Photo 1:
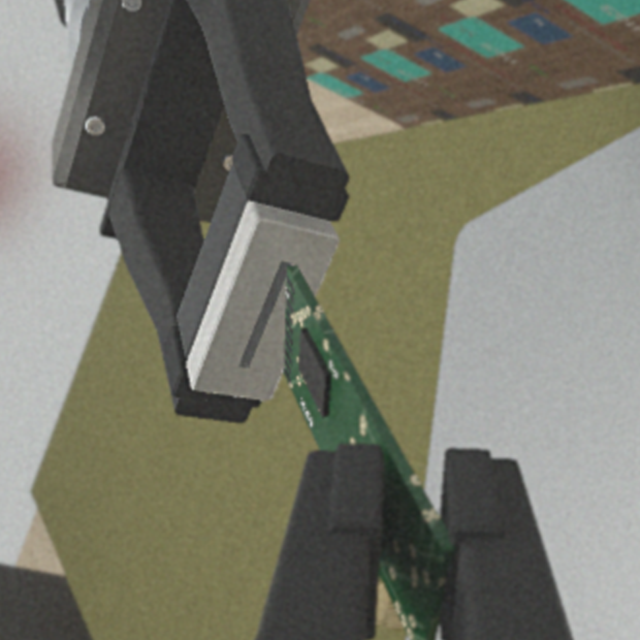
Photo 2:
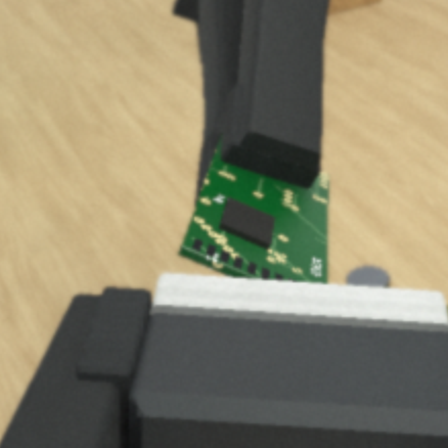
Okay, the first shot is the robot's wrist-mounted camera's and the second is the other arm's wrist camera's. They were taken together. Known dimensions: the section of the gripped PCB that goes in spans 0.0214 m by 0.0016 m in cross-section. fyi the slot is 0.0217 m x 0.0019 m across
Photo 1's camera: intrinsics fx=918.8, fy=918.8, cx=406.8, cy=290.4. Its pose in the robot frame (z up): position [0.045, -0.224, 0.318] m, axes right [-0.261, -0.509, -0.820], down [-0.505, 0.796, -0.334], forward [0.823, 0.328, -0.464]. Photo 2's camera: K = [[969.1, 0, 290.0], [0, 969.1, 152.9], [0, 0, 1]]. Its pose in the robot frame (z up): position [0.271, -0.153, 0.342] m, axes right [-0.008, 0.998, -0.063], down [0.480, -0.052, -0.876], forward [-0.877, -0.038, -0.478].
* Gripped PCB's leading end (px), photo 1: [289, 320]
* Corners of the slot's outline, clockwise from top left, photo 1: [281, 260], [292, 263], [248, 368], [237, 367]
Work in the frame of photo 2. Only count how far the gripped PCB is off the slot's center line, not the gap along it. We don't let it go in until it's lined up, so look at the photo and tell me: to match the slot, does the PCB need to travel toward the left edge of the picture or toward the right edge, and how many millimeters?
Toward the right edge, 6 mm
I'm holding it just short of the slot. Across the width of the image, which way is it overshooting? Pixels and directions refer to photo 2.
To the left.
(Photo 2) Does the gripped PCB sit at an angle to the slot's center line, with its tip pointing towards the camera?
Yes
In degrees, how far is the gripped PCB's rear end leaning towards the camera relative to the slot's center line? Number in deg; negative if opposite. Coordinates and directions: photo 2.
-7
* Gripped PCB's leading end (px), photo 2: [252, 282]
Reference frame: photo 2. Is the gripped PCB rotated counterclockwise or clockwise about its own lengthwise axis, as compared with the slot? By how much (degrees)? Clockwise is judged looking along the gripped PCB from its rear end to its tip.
Counterclockwise, 20 degrees
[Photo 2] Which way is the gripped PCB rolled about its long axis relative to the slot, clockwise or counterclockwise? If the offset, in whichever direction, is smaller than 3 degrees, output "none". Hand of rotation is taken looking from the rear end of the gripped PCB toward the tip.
Counterclockwise
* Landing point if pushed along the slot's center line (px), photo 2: [248, 327]
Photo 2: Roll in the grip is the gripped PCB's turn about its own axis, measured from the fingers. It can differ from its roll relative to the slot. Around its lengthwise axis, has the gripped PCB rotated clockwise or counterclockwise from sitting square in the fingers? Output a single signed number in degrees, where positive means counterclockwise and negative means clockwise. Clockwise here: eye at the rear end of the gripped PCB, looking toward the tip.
-3
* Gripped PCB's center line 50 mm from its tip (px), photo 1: [420, 575]
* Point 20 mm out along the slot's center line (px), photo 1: [289, 389]
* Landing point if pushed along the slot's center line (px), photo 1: [276, 286]
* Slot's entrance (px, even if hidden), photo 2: [297, 331]
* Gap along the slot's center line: 10 mm
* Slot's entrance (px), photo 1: [264, 316]
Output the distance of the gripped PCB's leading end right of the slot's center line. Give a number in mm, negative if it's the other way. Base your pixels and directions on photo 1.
+4
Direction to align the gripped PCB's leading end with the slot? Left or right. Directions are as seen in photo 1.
Left
